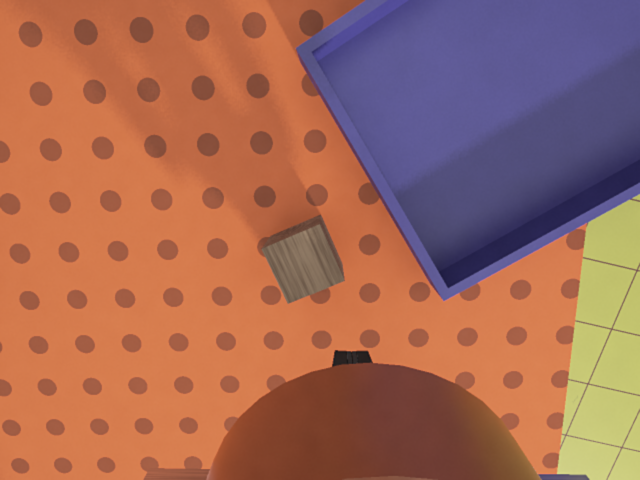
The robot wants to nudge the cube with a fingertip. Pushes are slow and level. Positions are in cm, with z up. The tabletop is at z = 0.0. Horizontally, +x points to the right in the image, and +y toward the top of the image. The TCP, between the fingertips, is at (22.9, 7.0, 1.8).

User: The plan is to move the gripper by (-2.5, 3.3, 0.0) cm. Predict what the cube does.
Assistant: It slides, and turns clockwise by about 25° (seen from above).

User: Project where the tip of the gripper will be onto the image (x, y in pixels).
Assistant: (292, 289)

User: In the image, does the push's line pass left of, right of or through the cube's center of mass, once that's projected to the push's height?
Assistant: Left of it

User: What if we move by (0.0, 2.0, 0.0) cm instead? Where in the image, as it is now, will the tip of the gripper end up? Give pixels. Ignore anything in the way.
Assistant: (352, 318)

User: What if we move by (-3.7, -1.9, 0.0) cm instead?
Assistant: (265, 399)

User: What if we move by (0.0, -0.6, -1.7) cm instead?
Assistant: (348, 354)
